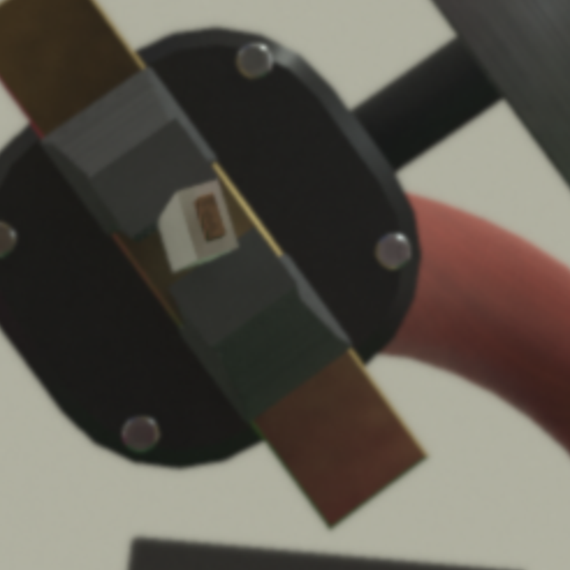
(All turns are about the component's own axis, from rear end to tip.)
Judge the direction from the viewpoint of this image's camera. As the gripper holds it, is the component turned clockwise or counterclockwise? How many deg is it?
clockwise, 18 deg
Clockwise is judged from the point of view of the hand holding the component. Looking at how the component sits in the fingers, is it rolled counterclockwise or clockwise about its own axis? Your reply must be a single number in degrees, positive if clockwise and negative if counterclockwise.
-18
